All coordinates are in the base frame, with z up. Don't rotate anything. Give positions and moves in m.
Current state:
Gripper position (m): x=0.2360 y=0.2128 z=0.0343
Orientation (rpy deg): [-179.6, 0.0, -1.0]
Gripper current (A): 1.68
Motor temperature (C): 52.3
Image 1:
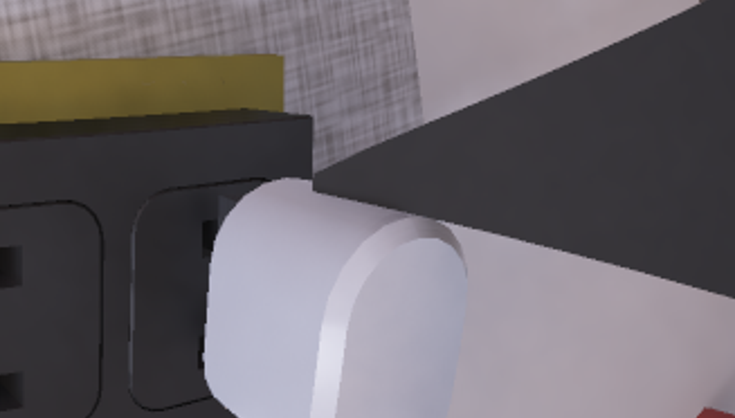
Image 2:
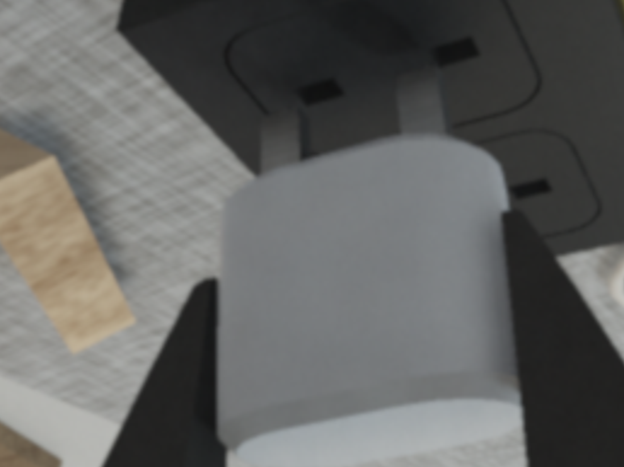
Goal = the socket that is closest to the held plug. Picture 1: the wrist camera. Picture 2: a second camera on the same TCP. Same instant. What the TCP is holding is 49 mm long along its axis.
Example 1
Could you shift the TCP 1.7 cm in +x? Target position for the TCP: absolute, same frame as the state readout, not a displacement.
x=0.2530 y=0.2128 z=0.0343

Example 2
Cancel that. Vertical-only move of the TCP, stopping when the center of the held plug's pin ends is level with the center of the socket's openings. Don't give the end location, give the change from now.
x=0.0000 y=0.0000 z=-0.0029
